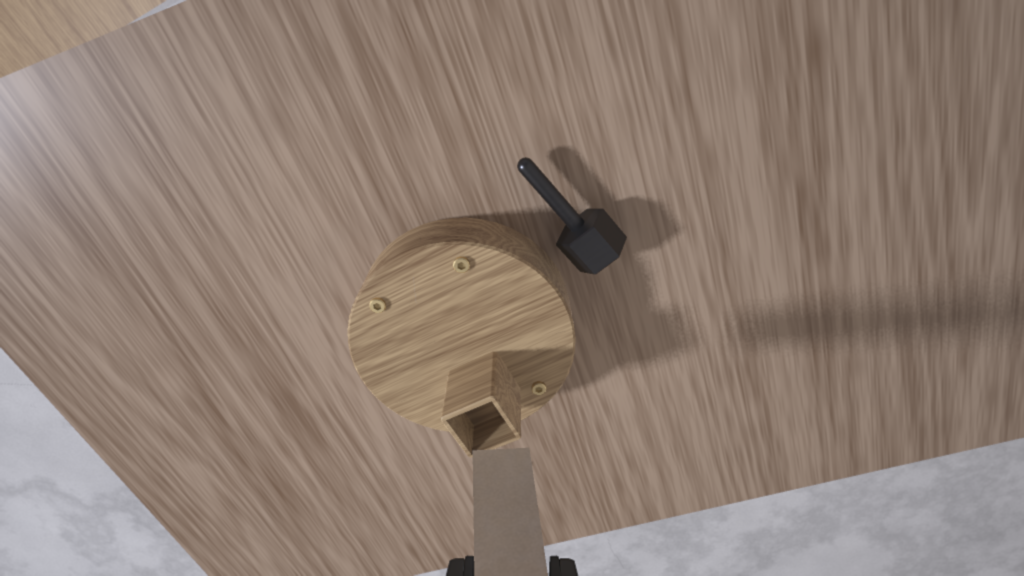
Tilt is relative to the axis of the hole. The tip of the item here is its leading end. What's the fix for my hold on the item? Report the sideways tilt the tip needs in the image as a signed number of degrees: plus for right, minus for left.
4°
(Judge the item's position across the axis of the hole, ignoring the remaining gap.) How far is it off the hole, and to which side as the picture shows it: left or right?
7 mm to the right
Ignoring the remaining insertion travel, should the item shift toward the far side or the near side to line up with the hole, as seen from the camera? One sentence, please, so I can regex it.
It should shift toward the far side.
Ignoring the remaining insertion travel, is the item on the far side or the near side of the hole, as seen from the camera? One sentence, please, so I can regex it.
It is on the near side.
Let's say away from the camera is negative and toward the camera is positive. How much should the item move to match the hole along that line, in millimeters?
-3 mm
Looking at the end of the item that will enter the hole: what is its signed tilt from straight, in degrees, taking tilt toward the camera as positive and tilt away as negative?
-2°
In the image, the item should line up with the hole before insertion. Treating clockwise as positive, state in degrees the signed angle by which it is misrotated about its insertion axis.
+28°
